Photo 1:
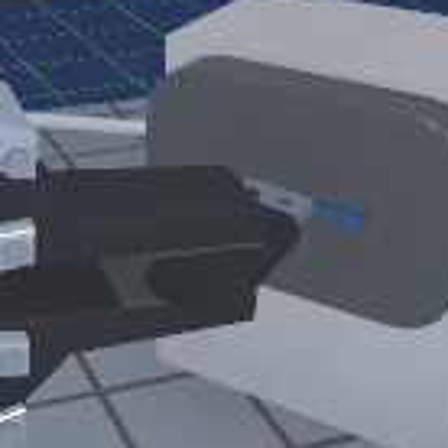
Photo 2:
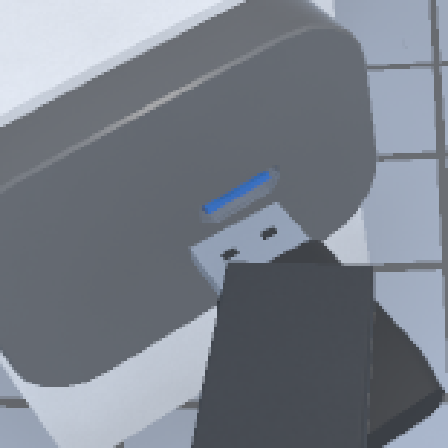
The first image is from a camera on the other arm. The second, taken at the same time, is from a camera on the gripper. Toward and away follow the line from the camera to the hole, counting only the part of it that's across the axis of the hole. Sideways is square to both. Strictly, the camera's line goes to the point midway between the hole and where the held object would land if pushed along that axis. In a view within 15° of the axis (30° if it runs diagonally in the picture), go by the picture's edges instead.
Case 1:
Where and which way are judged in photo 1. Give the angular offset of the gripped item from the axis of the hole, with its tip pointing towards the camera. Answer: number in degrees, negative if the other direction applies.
3
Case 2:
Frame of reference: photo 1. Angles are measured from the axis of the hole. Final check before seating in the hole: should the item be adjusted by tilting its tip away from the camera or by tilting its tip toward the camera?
It should be adjusted by tilting its tip 3° away from the camera.
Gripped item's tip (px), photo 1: (278, 197)
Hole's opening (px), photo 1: (331, 215)
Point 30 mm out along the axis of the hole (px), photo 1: (265, 280)
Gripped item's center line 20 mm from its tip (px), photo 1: (229, 246)
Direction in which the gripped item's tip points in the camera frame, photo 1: [0.57, -0.34, 0.75]
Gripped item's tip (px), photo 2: (234, 233)
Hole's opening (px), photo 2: (241, 196)
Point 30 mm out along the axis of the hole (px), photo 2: (357, 324)
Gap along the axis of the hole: 11.2 mm
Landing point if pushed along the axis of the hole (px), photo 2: (195, 188)
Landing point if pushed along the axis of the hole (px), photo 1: (303, 176)
